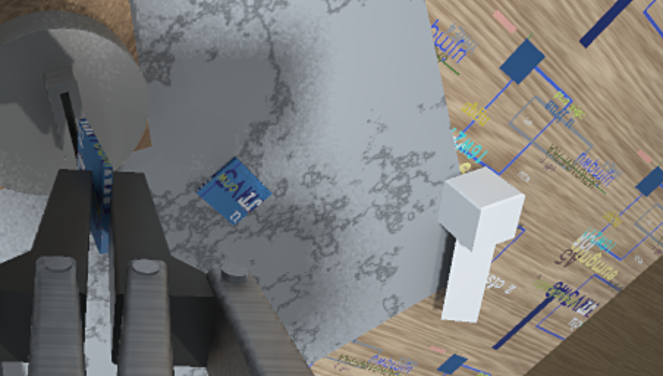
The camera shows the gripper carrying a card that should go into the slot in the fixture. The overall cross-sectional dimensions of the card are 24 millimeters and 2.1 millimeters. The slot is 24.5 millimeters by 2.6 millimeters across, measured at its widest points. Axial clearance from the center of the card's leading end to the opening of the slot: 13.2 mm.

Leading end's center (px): (80, 156)
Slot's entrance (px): (72, 126)
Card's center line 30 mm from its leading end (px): (104, 208)
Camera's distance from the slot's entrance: 18.1 cm
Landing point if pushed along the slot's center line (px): (72, 132)
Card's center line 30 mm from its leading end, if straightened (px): (103, 223)
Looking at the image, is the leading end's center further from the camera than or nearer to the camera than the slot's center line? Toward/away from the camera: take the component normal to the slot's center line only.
Further
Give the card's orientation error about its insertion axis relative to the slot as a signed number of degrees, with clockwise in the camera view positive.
15°
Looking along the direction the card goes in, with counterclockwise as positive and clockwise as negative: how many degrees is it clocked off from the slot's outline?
-15°
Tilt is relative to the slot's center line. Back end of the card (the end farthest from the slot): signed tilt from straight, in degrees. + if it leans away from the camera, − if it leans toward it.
-9°
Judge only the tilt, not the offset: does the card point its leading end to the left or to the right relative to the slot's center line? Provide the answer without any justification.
Left
